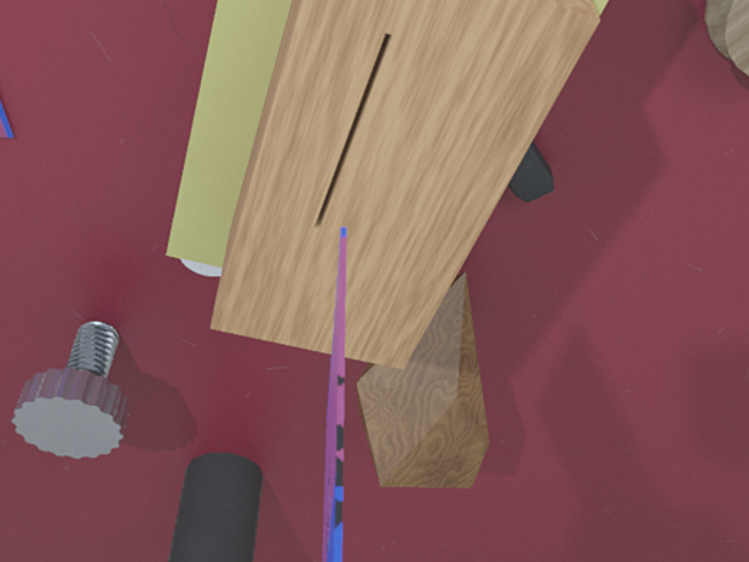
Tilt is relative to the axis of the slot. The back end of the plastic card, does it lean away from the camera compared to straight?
Yes
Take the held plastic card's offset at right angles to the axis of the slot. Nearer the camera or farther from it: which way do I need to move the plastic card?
Nearer the camera.
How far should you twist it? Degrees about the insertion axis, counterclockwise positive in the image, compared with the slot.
-13
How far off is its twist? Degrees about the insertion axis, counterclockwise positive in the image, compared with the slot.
+13
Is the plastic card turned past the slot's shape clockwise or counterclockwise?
counterclockwise
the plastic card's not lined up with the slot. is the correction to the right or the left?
to the right
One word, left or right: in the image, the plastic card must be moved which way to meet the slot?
right
